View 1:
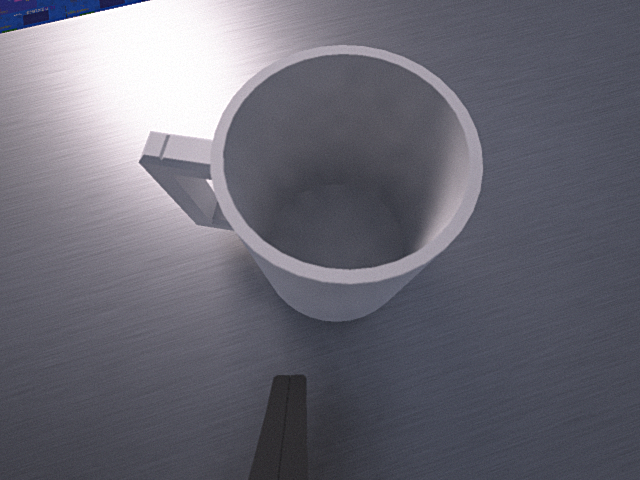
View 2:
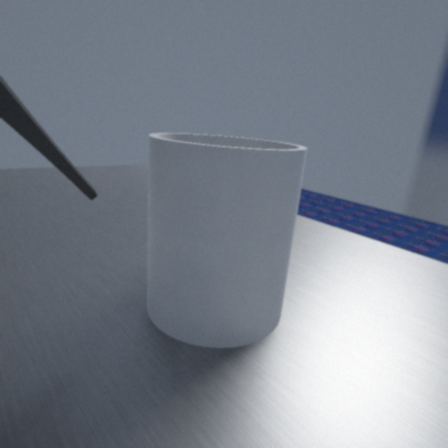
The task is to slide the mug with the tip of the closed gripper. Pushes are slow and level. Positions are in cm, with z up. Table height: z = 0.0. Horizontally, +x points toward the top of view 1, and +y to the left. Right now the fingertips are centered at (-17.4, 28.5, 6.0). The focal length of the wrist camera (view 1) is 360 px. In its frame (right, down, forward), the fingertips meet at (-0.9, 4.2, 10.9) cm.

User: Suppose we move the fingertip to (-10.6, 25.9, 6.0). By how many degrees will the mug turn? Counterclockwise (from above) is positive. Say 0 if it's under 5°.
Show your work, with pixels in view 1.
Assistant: The push goes from (290, 379) to (367, 178).
In view 1, it goes mostly up.
The center of mass is at (323, 216). Projected to the push's height, it's at (323, 194).
The push's line passes right of the center of mass.
Pushing up, right of the center of mass, turns it counterclockwise.
Answer: 32

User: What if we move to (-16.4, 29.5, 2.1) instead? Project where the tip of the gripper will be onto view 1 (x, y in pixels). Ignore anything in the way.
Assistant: (273, 348)

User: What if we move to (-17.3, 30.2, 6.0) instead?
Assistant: (232, 377)

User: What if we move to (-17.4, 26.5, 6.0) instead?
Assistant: (356, 379)

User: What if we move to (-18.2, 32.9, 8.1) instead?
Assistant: (96, 420)
